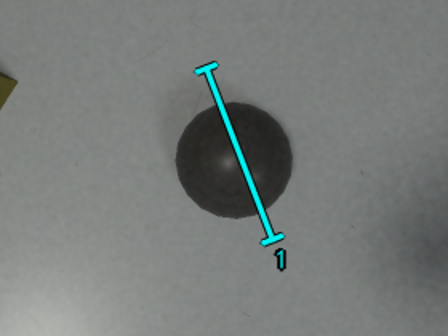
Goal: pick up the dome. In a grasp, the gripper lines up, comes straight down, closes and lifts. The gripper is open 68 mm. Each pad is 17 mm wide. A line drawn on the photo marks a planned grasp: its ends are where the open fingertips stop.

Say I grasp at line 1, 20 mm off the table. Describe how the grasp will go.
It slips out of the fingers as they lift.
